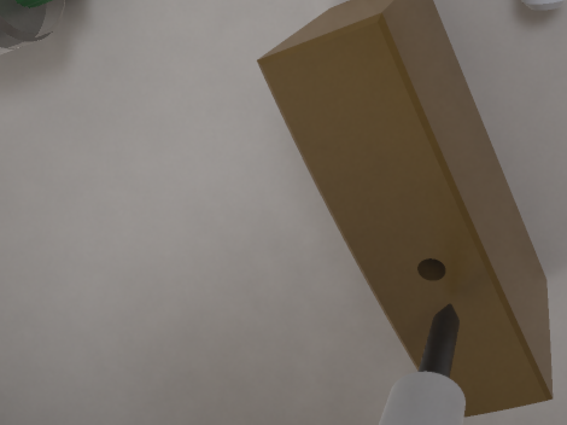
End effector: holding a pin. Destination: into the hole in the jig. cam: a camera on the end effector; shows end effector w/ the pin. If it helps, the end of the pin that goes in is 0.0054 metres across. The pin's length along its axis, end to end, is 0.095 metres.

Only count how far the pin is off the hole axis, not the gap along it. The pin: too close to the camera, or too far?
Too far

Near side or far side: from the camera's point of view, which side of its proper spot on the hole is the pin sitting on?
Far side

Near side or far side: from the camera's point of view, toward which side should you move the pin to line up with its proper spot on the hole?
Near side

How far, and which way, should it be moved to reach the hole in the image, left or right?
5 mm left

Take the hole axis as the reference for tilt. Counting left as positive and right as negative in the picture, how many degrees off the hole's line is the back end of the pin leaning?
2°

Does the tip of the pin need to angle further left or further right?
Further left

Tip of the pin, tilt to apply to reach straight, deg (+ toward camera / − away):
14°

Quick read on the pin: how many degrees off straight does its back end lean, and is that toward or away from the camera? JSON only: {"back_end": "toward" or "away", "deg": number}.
{"back_end": "toward", "deg": 14}

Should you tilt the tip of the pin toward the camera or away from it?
toward
